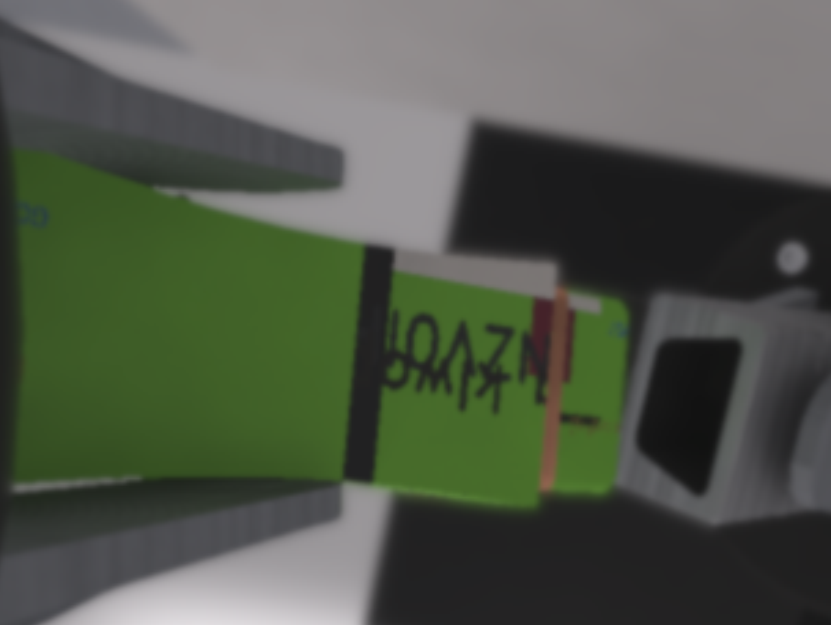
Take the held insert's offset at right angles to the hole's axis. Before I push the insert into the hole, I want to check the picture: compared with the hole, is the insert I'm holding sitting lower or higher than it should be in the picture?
higher
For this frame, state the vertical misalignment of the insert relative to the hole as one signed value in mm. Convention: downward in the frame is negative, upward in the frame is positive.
+1.2 mm
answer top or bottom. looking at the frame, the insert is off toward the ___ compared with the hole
top
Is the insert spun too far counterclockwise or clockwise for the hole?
Counterclockwise
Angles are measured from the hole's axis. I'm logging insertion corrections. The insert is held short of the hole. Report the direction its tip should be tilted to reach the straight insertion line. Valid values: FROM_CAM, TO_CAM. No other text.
FROM_CAM
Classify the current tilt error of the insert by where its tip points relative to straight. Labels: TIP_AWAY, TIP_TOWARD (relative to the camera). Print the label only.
TIP_TOWARD
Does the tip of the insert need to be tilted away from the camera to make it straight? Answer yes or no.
yes
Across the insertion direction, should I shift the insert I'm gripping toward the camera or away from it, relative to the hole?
I should shift it away from the camera.
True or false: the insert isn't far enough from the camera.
True
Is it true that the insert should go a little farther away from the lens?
Yes
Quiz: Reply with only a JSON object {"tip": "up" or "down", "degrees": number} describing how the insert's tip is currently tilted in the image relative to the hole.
{"tip": "down", "degrees": 5}
